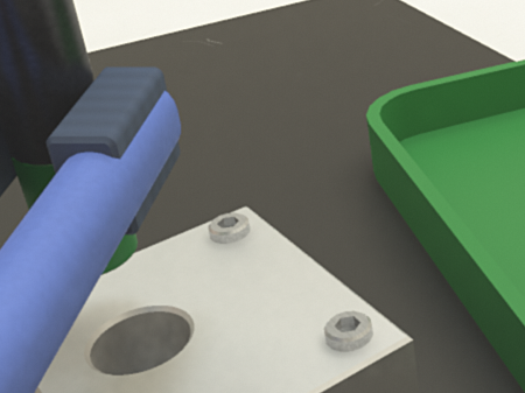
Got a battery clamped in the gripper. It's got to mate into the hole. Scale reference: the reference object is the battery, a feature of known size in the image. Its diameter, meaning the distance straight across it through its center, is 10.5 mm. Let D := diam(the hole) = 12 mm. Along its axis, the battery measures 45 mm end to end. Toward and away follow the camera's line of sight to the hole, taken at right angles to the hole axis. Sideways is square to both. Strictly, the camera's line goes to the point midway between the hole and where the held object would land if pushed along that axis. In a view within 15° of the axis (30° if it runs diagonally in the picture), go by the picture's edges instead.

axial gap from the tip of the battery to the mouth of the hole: 10 mm
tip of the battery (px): (93, 253)
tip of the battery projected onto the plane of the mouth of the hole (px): (113, 318)
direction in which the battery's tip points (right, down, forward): [0.01, 0.85, 0.53]
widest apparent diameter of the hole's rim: 105 px
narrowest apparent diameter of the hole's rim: 57 px

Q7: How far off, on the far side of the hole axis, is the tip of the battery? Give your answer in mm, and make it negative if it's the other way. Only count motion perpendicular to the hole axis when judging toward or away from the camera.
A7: 6

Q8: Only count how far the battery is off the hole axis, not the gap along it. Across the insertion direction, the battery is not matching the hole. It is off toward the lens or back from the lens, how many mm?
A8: Back from the lens, 6 mm.

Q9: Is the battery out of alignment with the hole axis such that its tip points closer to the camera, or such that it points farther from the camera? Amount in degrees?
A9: 5.1° farther
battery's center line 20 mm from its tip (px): (51, 112)

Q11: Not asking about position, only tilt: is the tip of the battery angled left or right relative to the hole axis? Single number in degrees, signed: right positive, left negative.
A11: -0.4
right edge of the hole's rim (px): (188, 321)

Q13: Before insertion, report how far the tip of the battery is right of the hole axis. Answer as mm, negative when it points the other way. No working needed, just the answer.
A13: -2

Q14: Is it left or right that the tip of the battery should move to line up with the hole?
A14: right
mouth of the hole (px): (140, 338)
